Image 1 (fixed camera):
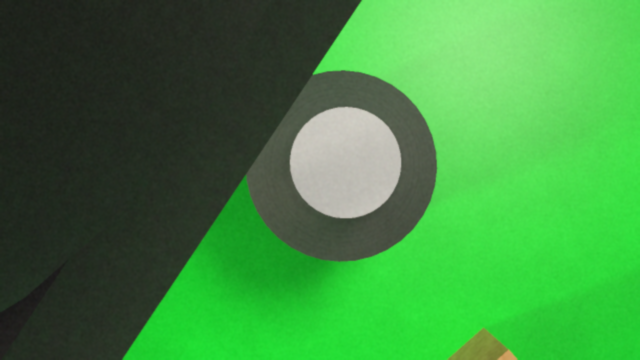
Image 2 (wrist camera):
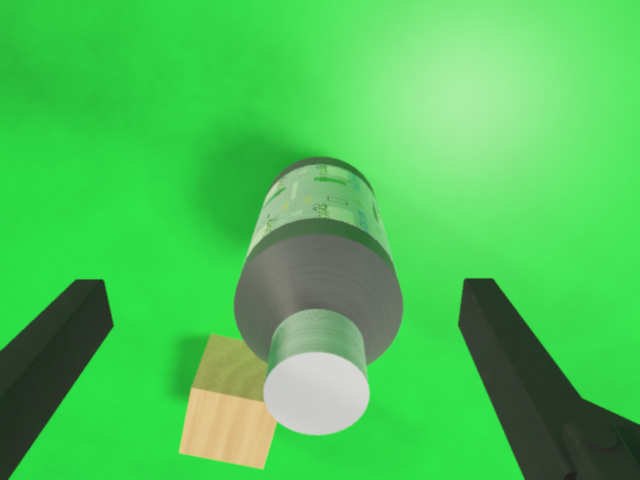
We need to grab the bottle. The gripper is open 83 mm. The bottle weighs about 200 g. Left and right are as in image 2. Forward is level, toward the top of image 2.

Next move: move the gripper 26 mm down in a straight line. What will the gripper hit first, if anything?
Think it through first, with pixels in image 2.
Path of the gripper's tip: (284, 303) to (291, 255)
Height above the table: 137 mm to 111 mm
Nothing is in the way.
Answer: Nothing
